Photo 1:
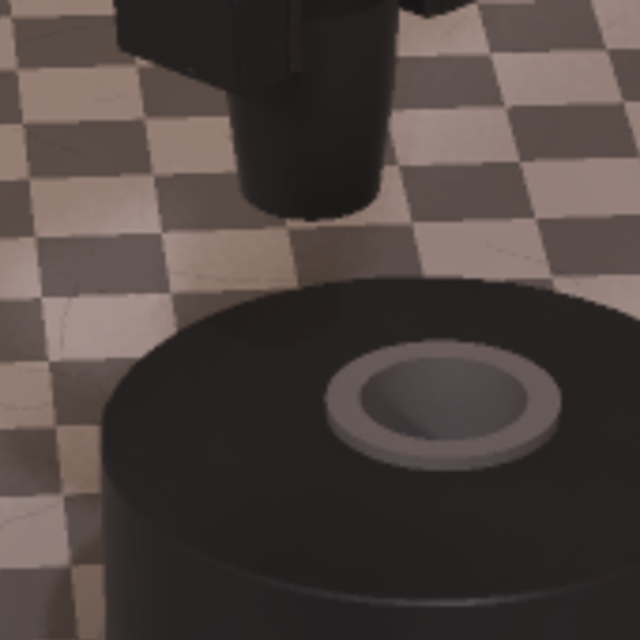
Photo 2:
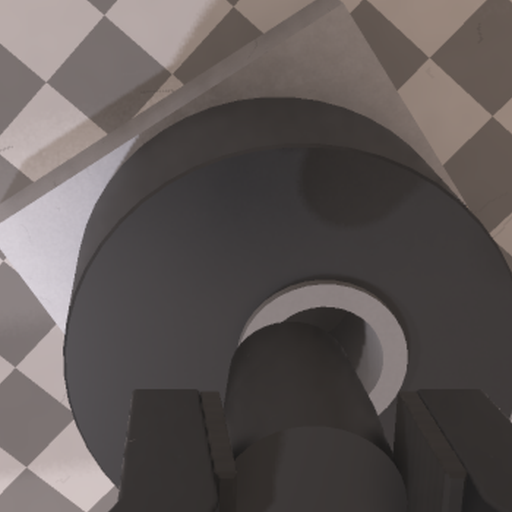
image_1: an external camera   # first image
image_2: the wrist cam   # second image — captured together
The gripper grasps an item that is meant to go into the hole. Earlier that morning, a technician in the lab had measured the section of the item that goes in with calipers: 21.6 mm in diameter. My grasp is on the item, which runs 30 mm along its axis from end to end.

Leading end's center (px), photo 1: (309, 184)
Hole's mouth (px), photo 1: (443, 398)
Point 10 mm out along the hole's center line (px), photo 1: (444, 331)
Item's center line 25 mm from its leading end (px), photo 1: (309, 10)
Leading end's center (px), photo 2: (289, 374)
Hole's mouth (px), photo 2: (322, 362)
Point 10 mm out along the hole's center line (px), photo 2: (331, 389)
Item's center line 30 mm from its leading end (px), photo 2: (311, 504)
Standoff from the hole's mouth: 30 mm
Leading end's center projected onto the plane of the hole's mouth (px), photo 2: (267, 292)
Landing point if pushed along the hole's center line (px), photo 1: (311, 391)
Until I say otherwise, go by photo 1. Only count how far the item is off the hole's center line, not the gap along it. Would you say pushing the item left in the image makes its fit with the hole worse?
Yes
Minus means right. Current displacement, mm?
17 mm
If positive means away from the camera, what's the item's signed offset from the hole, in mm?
+2 mm
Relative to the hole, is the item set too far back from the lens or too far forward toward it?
Too far back from the lens, 2 mm.
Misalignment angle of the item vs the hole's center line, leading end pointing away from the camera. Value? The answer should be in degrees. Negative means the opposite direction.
3
